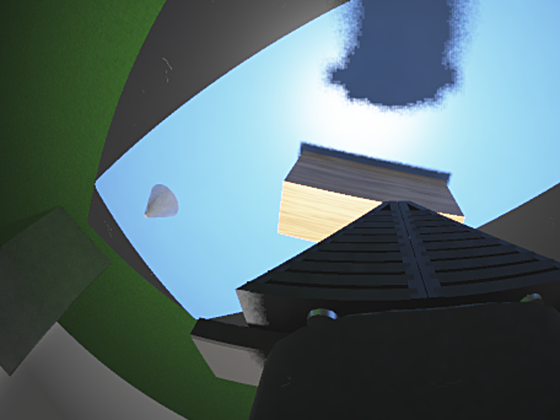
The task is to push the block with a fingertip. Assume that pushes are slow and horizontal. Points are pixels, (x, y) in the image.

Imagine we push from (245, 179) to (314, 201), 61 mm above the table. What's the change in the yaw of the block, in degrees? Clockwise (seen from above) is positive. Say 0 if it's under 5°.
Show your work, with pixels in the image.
In the image, it goes mostly right.
The center of mass is at (370, 205). Projected to the push's height, it's at (370, 222).
The push's line passes through the center of mass.
Pushing right, through the center of mass, slides it with almost no turn.
Answer: 0
